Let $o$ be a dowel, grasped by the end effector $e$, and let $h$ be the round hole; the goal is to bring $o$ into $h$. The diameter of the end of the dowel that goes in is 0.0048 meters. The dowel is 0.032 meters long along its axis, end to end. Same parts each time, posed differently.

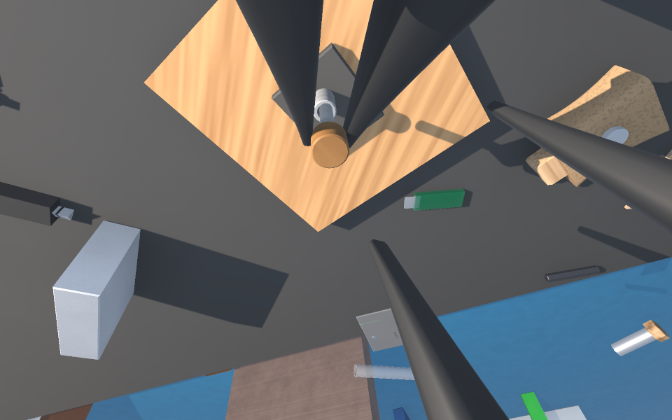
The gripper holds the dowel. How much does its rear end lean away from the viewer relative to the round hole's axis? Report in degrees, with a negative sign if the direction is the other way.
0
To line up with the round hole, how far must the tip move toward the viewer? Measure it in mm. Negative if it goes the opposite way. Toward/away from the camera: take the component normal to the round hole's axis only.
-3
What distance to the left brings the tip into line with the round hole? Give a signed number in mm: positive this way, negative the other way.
0
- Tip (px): [325, 109]
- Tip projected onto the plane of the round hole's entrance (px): [325, 105]

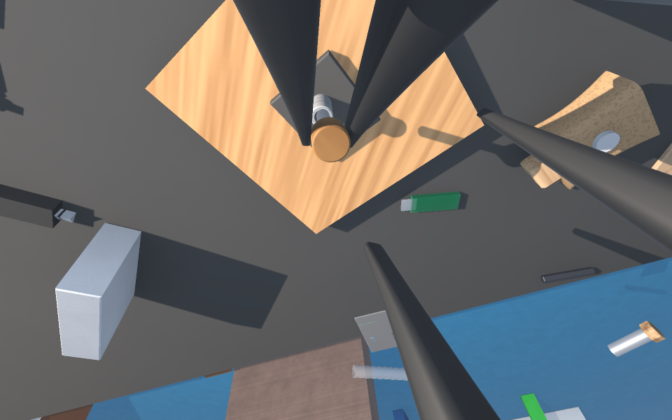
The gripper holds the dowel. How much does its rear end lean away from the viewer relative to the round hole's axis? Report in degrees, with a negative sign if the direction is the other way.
-8
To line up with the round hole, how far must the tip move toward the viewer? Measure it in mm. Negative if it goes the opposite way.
-3
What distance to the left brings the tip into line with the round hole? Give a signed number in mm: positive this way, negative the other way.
0
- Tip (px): [322, 115]
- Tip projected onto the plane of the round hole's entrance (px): [322, 109]

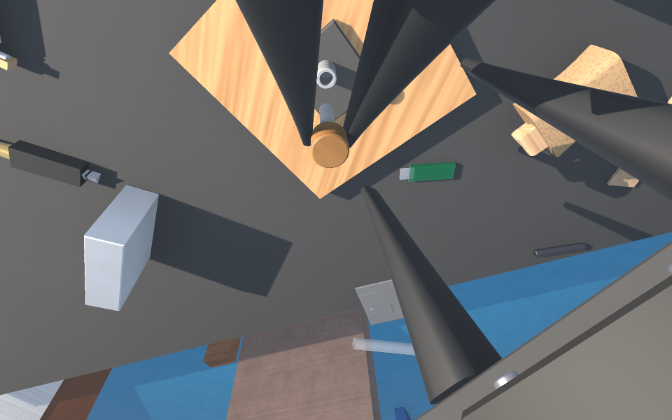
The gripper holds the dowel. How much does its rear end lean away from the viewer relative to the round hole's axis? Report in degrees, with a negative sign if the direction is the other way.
0
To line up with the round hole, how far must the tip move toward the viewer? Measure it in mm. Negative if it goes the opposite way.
2
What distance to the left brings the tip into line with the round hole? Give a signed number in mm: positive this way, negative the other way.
-1
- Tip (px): [325, 109]
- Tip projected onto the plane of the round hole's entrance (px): [325, 84]

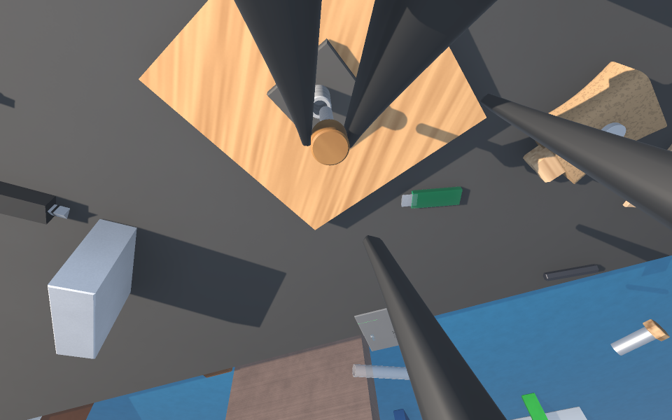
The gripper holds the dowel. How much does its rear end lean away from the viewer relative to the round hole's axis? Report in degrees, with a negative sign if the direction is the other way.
-4
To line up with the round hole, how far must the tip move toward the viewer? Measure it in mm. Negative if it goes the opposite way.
0
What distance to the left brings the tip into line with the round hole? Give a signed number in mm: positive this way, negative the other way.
2
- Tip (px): [325, 112]
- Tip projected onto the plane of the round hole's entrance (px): [325, 108]

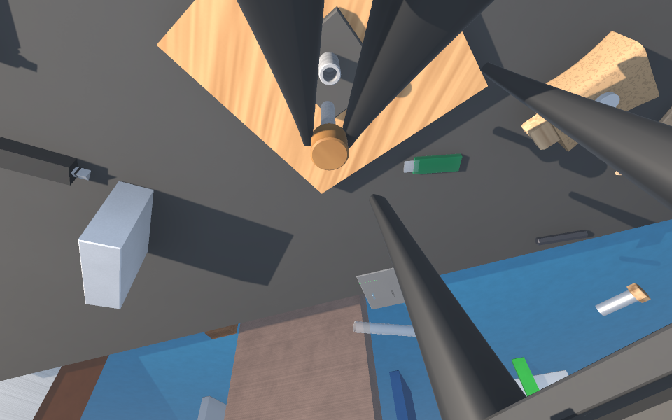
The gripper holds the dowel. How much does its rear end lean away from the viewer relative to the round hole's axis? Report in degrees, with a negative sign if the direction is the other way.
-2
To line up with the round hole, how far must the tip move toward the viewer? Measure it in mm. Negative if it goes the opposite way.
4
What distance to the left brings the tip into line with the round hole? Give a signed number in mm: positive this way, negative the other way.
-2
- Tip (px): [327, 107]
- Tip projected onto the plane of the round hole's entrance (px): [325, 84]

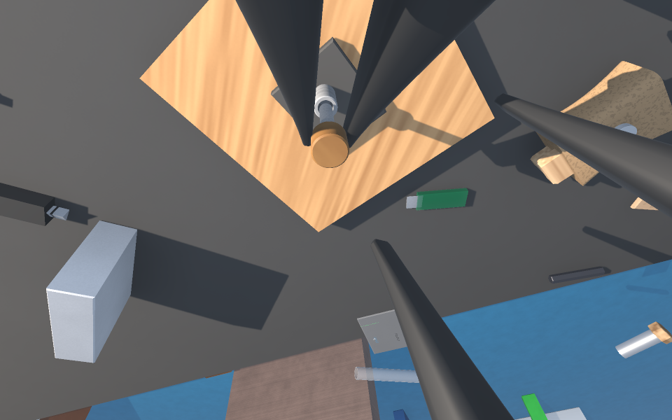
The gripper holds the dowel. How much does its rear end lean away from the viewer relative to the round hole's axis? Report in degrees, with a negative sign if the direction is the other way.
0
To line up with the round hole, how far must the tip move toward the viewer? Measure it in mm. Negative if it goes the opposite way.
0
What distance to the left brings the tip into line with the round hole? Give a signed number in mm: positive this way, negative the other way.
0
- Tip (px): [325, 109]
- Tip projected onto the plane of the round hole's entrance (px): [325, 108]

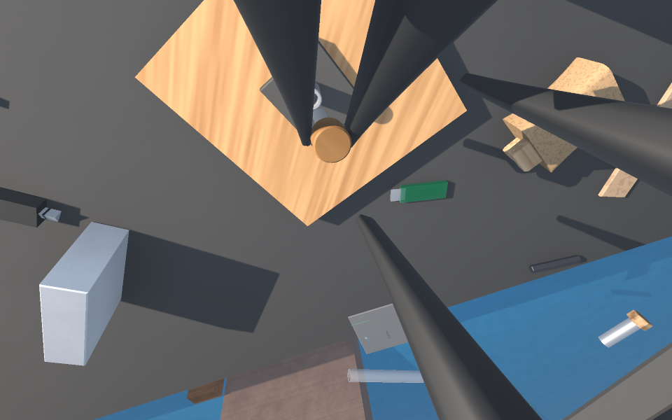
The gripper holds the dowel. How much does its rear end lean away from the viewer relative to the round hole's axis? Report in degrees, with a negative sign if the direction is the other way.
-3
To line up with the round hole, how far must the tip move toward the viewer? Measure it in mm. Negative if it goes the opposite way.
2
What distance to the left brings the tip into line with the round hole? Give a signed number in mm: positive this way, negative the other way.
2
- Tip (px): [318, 114]
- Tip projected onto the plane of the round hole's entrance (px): [316, 103]
